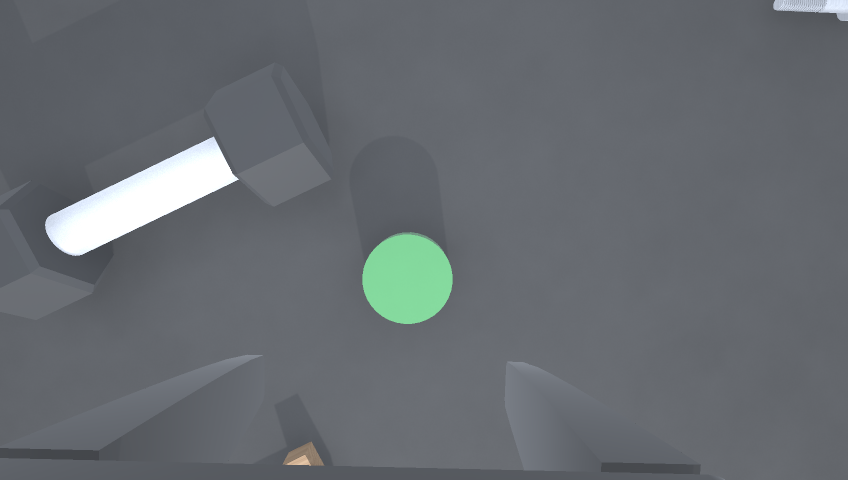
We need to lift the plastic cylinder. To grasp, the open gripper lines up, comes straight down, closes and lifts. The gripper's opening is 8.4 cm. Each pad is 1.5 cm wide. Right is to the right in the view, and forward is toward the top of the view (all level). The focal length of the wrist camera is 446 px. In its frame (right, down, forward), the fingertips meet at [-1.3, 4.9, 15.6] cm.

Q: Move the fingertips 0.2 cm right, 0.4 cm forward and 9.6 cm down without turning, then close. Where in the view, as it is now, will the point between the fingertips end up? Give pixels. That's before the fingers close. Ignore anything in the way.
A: [402, 307]

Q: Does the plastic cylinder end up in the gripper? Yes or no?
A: Yes

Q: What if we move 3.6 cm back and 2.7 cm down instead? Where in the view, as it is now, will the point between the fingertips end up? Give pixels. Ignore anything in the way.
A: [390, 439]

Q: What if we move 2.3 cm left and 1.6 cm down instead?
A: [327, 364]
